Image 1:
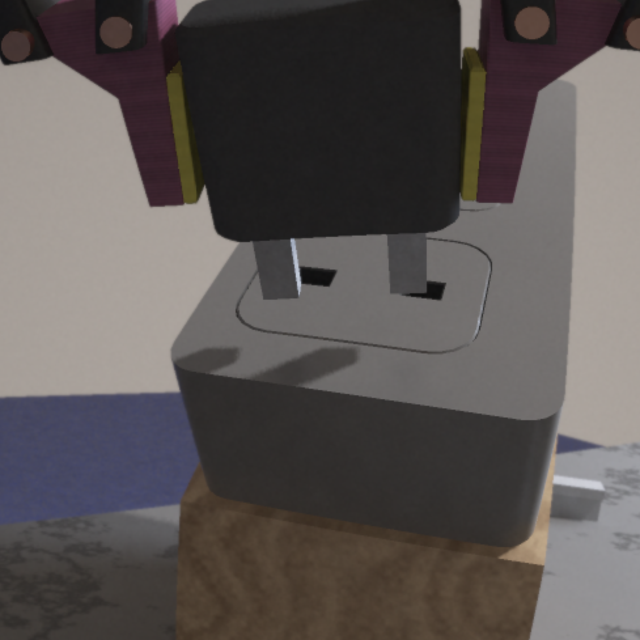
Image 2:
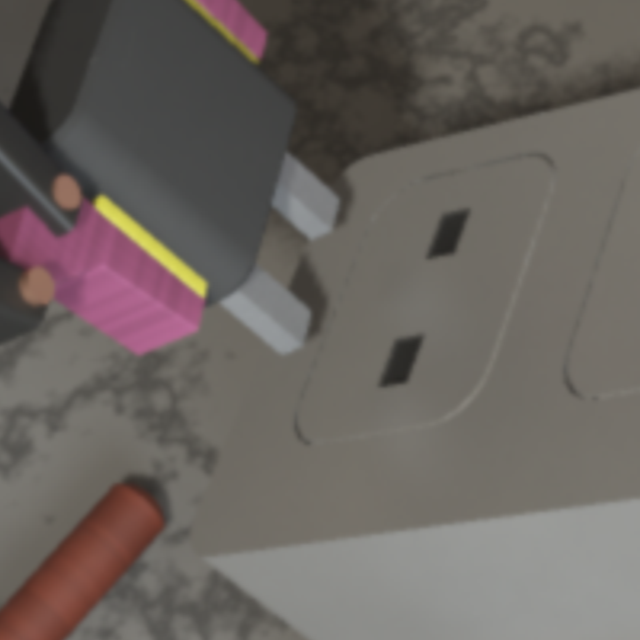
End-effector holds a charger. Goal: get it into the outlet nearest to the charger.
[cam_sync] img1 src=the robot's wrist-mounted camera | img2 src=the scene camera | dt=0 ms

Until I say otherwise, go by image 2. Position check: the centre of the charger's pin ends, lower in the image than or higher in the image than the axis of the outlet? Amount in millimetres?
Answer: lower, 8.4 mm

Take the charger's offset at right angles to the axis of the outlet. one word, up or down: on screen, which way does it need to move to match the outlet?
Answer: up

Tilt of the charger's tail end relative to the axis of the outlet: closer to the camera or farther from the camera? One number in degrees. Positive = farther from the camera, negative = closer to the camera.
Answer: 3

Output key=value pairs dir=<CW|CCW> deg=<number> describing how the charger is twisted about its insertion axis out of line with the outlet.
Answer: dir=CCW deg=13

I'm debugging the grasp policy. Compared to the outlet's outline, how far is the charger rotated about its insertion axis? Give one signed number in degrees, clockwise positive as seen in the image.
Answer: -13°

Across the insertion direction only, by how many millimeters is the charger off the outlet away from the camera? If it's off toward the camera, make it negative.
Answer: +12.2 mm
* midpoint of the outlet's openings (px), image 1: (367, 282)
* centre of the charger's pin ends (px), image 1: (345, 290)
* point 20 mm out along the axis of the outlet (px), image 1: (364, 192)
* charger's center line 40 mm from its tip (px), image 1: (324, 75)
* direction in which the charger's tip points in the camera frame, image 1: [0.05, 0.67, 0.74]
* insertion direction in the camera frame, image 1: [0.01, 0.70, 0.72]
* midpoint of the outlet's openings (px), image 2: (425, 296)
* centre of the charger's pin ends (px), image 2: (313, 276)
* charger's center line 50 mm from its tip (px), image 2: (68, 63)
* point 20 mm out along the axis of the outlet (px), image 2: (335, 215)
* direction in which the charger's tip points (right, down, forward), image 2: [0.60, 0.63, 0.49]
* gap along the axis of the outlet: 8.6 mm
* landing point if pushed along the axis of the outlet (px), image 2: (351, 310)
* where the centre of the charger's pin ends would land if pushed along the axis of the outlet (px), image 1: (347, 328)
